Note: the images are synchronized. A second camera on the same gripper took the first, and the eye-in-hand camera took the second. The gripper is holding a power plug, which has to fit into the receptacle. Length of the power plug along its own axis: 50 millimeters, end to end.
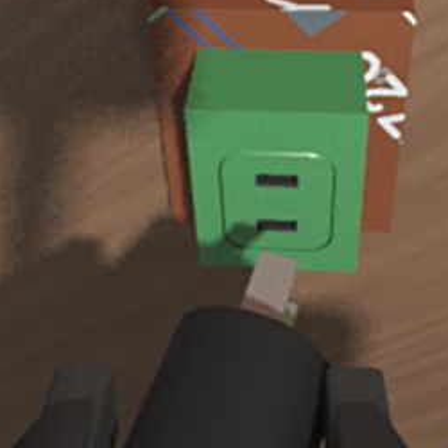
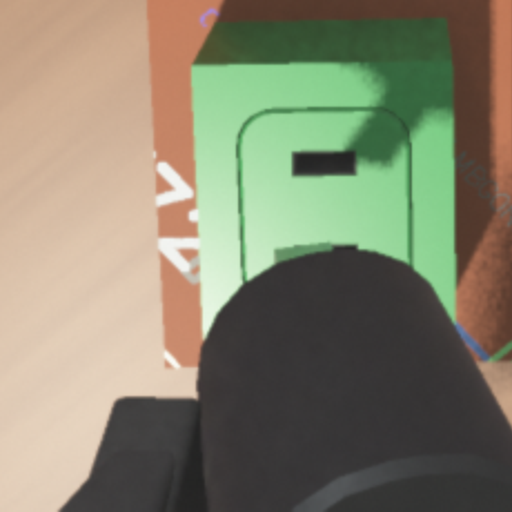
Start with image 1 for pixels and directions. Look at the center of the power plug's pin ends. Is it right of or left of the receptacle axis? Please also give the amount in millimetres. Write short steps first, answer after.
Tip at (280, 279), receptacle at (276, 203)
Gap along the axis ≈ 18.9 mm
Pushed straight in, it lands at (283, 196)
Its miss has a component of 6.6 px right
Scale that way ≈ 5.13 px/mm
Offset = 6.6 / 5.13 = 1.3 mm
So: right, 1.3 mm
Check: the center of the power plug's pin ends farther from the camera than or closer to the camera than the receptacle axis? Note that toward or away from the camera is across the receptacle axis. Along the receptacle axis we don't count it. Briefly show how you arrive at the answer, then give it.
Image 1: tip at (280, 279), receptacle at (276, 203)
Image 2: tip at (303, 304), receptacle at (325, 210)
Let g be the gap along the axis, d the offset away from image 1's camera, and s the offset to the right in image 1
s ≈ 1.3 mm
In image 1 it looks 12.6 mm out along the axis: 0.74 g + 0.67 d = 12.6
In image 2 it looks 10.2 mm out along the axis: 0.44 g - 0.89 d + 0.11 s = 10.2
Solving: g = 18.8 mm, d = -2.0 mm
So: closer
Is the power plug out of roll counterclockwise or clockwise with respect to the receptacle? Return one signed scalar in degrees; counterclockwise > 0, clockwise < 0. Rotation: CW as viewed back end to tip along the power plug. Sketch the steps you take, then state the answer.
Across its tip, its midline runs from (262, 274) to (297, 283)
Matched to the receptacle, that would run from (262, 274) to (297, 283)
So it's rolled about 0°
So: 0
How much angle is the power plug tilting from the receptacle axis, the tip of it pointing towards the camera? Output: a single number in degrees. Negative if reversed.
2
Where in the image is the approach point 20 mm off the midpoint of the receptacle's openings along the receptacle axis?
(272, 291)
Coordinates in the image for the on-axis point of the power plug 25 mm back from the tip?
(234, 420)
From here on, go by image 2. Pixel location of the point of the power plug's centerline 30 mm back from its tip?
(356, 470)
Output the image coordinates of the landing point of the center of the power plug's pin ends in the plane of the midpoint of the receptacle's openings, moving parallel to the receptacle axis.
(315, 225)
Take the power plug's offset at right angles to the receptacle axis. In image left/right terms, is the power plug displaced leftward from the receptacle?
Yes
